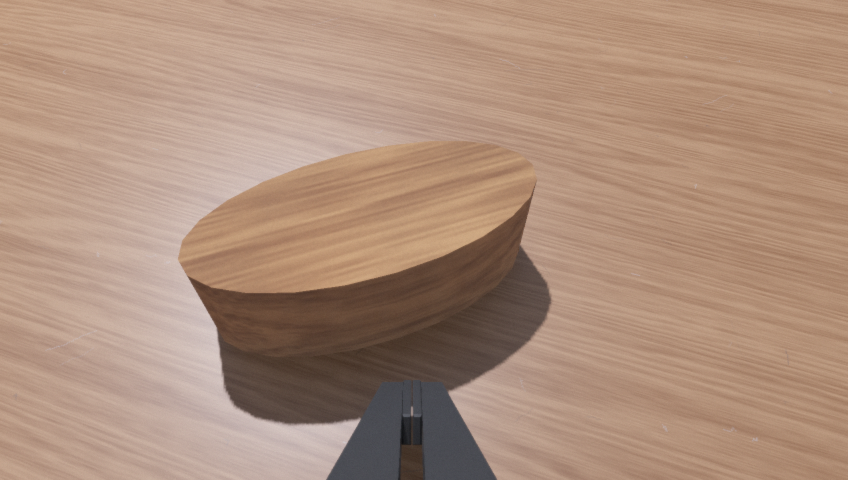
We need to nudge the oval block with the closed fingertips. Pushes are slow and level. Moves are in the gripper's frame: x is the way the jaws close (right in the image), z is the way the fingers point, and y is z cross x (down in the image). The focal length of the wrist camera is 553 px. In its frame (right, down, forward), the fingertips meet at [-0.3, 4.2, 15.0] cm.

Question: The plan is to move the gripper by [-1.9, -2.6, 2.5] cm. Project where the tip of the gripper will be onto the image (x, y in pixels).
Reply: [351, 281]

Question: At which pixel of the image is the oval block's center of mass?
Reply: [372, 246]

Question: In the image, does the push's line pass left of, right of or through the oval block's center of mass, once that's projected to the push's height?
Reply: Left of it

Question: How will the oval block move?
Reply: It slides, and turns clockwise by about 20° (seen from above).

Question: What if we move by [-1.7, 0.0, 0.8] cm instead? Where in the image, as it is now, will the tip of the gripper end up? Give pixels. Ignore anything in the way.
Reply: [353, 381]

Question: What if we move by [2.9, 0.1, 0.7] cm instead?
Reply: [514, 387]
